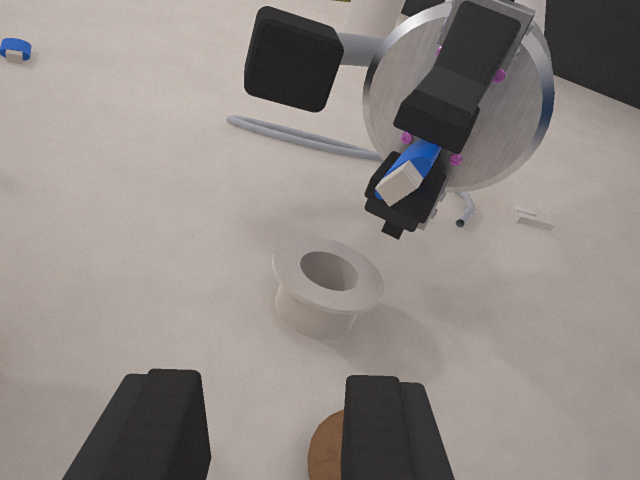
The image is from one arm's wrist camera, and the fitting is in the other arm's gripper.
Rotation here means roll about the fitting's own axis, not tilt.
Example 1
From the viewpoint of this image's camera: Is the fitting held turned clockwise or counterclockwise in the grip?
clockwise
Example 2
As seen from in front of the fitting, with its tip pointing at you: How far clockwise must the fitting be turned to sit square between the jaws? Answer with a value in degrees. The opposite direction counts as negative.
-29
